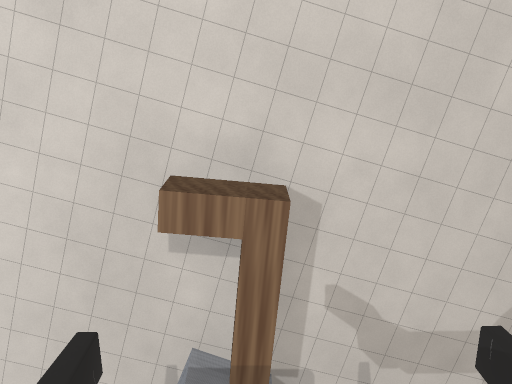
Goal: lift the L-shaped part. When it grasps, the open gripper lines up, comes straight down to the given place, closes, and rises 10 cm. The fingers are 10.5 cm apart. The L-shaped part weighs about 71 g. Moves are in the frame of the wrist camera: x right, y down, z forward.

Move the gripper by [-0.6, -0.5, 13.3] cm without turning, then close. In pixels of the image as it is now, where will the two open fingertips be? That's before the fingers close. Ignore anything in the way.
[171, 259] and [350, 257]

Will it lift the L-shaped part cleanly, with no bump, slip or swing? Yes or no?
Yes
